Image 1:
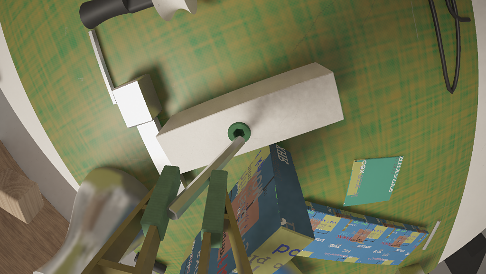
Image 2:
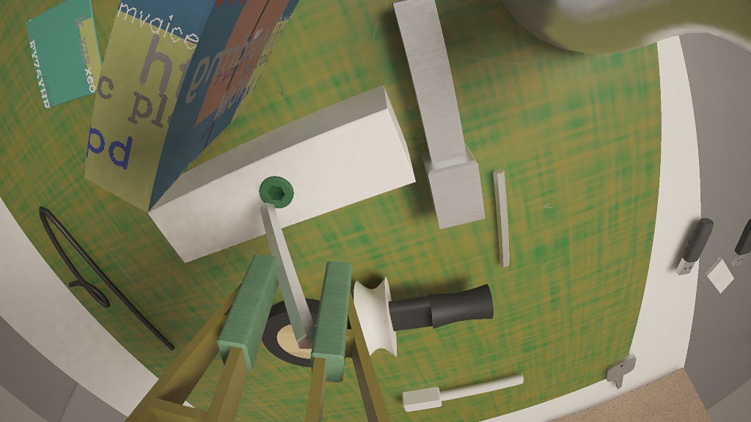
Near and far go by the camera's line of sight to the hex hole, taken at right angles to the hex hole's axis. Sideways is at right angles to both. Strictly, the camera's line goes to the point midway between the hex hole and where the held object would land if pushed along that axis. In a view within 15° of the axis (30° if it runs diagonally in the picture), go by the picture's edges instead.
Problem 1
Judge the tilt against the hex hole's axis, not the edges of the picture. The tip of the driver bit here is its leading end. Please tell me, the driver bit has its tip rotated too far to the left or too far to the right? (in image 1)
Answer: Too far to the right.
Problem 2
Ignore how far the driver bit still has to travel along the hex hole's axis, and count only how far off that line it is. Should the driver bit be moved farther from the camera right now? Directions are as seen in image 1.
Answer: Yes
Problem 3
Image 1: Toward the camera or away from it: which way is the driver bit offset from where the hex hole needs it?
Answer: Toward
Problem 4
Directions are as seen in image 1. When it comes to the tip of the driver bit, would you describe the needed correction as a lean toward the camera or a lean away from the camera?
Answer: Away
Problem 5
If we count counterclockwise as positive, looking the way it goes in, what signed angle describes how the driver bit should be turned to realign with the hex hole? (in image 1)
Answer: 18.1°
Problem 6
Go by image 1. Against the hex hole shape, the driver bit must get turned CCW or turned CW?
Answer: CCW
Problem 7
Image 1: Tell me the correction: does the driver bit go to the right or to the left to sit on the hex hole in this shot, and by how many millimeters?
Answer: To the left, 0.8 millimeters
